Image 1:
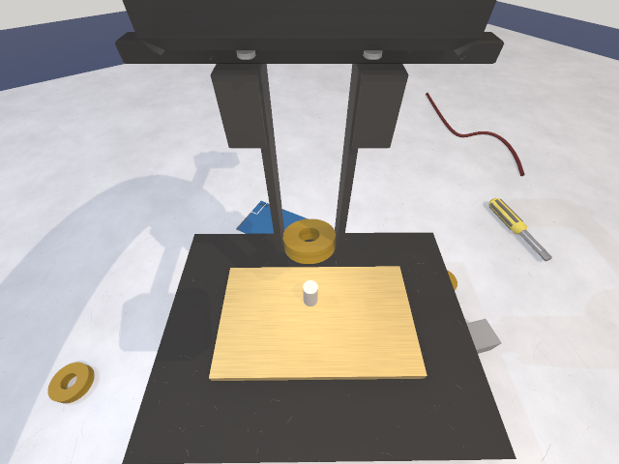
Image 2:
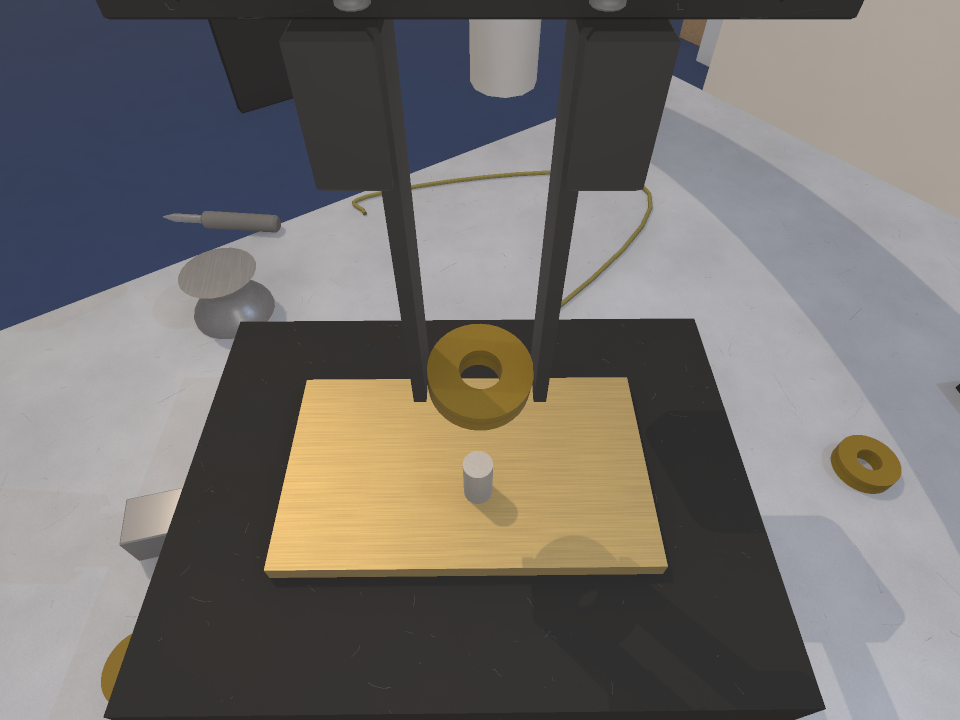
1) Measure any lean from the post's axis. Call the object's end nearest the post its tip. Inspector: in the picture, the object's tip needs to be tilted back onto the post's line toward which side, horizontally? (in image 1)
Left

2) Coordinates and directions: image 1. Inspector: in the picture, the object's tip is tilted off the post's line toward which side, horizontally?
Right

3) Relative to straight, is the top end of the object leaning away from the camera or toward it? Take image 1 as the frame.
It leans 11 degrees away from the camera.

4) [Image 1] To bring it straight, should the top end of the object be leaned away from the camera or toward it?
Lean it 11 degrees toward the camera.
